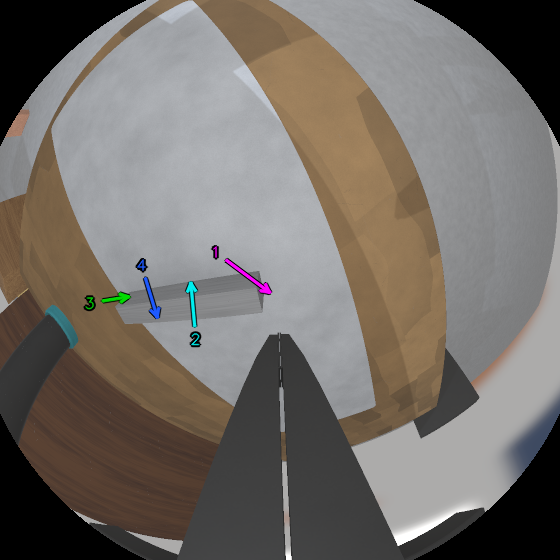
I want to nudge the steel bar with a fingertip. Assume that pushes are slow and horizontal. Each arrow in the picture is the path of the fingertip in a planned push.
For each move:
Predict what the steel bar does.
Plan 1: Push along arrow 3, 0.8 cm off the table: It slides along with almost no turn.
